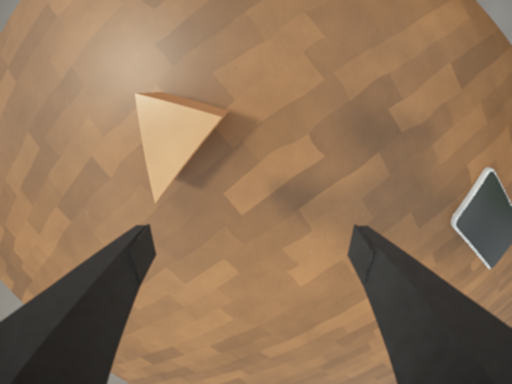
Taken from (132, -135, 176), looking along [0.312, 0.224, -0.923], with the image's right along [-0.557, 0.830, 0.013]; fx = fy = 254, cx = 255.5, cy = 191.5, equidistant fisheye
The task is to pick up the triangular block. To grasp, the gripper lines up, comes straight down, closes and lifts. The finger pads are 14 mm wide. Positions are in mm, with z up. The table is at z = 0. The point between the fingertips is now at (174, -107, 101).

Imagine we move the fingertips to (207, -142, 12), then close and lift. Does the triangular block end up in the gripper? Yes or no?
Yes

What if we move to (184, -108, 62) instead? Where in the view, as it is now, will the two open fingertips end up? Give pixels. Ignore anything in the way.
(169, 211) and (309, 212)

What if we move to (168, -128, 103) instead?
(110, 202) and (321, 203)

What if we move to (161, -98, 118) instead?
(178, 255) and (409, 249)

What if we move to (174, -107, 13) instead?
(198, 168) and (305, 168)

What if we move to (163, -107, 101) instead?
(164, 218) and (369, 218)

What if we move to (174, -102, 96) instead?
(170, 239) and (354, 238)

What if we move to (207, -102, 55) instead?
(166, 239) and (291, 241)
